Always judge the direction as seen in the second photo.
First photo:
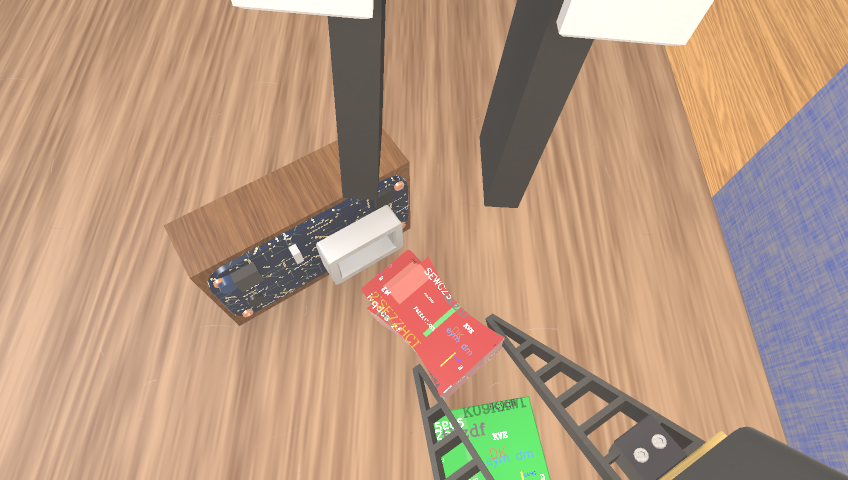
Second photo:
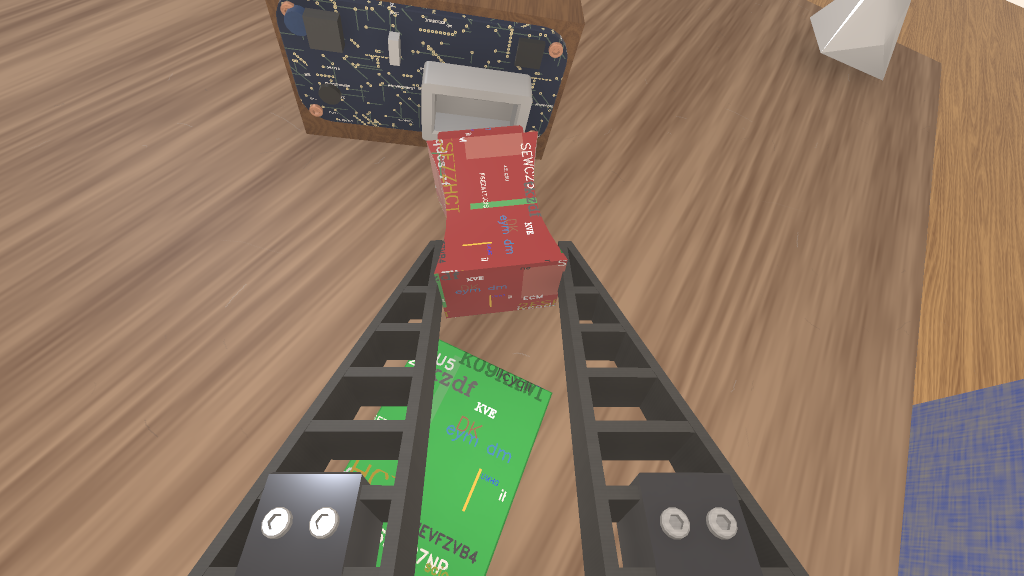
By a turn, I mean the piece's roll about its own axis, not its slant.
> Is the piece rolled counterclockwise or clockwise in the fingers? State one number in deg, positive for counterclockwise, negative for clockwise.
0
